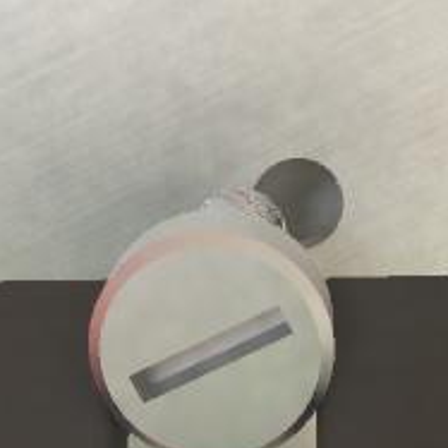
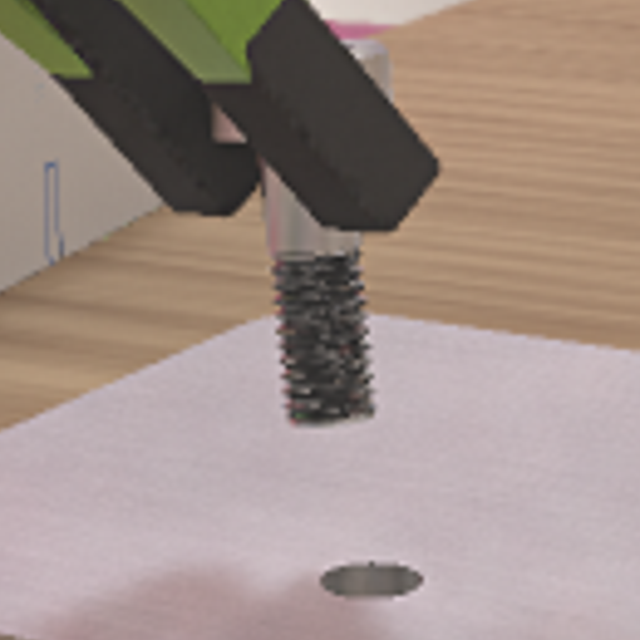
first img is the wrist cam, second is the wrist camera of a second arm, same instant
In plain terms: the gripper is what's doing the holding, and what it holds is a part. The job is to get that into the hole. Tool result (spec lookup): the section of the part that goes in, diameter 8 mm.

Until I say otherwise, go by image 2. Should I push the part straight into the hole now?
No. Tilt the part's tail end 4° to the right and 6° nearer to the camera, pivoting on its tip. Move the part 3 mm to the right and 5 mm nearer to the camera. Then push it straight in.
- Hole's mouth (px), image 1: [297, 204]
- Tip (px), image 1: [239, 233]
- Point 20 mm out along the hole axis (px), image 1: [325, 259]
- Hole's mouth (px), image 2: [371, 580]
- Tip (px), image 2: [331, 418]
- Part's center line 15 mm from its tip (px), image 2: [313, 241]
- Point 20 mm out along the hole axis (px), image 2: [367, 348]
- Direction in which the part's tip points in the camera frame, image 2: [0.10, 0.98, 0.17]
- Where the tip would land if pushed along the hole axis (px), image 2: [333, 558]
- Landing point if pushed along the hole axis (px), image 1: [230, 201]
